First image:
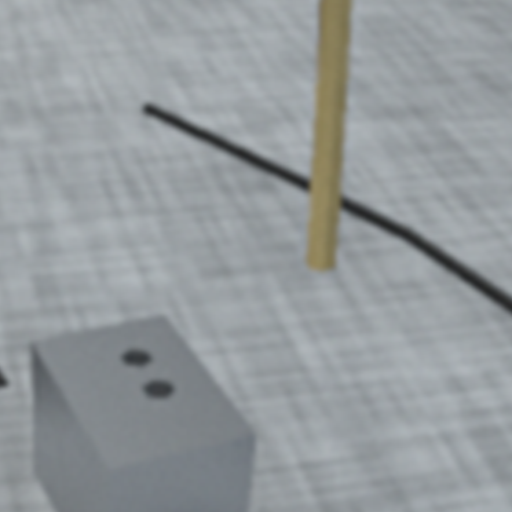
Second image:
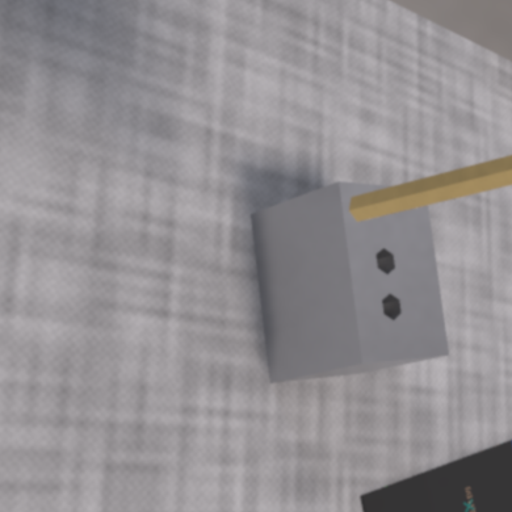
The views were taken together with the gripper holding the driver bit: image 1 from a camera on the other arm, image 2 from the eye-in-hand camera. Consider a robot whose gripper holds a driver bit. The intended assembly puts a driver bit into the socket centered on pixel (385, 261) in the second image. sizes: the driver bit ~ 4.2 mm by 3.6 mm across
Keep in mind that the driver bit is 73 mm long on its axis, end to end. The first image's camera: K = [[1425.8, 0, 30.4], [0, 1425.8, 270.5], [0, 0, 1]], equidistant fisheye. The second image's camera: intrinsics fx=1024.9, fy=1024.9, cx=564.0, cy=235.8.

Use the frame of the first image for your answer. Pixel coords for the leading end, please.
[320, 266]
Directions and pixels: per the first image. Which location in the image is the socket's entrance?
[158, 389]
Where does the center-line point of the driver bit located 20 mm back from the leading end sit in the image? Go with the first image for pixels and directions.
[329, 120]
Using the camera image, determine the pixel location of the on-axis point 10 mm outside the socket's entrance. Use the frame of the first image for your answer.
[161, 326]
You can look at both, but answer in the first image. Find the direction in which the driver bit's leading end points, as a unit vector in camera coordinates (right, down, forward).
[0.03, 0.88, 0.47]
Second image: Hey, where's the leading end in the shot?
[358, 208]
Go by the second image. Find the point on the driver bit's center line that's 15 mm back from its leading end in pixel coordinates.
[434, 189]
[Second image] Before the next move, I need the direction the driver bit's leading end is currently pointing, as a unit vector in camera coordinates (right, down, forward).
[-0.79, 0.15, 0.59]
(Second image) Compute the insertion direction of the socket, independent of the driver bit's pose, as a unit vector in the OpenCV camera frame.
[-0.79, 0.22, 0.58]
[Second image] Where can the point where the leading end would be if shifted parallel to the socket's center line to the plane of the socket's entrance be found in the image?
[283, 234]
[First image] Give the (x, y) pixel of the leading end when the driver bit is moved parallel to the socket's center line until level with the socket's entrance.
[309, 374]
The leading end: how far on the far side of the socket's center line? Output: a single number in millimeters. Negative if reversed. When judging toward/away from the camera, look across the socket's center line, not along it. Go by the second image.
-18.7
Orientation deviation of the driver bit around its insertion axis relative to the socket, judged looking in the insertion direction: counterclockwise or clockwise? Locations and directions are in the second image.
clockwise
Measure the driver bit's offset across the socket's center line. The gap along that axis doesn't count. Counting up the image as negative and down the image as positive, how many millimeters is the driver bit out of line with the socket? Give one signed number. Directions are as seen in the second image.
-9.0 mm
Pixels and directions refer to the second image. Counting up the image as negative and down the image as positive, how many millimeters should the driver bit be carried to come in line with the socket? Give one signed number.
+9.0 mm
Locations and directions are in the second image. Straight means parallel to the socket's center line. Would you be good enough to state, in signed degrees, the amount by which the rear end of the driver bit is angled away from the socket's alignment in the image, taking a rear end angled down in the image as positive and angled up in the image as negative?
+3°
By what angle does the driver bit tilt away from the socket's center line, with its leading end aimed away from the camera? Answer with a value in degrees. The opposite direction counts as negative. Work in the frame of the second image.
1
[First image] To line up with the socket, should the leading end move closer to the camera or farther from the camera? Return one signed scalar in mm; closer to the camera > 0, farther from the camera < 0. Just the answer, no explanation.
6.1
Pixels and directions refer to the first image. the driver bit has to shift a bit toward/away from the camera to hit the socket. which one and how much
toward, 6.1 mm
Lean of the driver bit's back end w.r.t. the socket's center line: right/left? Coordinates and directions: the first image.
left
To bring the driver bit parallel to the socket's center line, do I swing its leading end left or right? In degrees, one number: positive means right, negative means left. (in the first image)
-2
